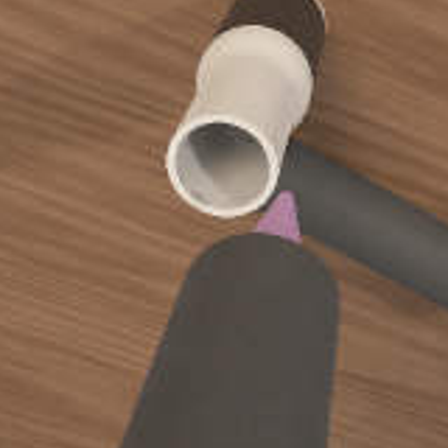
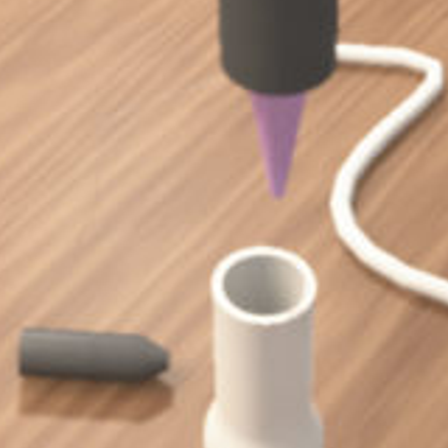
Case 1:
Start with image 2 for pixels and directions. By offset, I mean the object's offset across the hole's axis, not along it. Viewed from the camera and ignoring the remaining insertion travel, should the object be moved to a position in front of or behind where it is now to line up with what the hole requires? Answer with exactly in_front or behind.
in_front
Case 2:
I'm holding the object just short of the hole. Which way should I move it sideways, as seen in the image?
Left.
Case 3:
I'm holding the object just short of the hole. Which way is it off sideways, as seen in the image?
Right.
